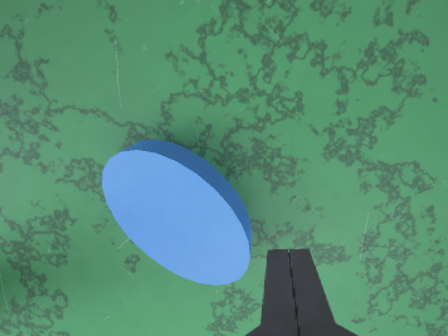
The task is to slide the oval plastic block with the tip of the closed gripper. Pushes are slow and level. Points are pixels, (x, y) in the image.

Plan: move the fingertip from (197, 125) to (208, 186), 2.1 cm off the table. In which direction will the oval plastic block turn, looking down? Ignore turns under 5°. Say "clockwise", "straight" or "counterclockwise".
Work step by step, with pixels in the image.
In the image, it goes mostly down.
The center of mass is at (184, 212).
The push's line passes right of the center of mass.
Pushing down, right of the center of mass, turns it clockwise.
Answer: clockwise
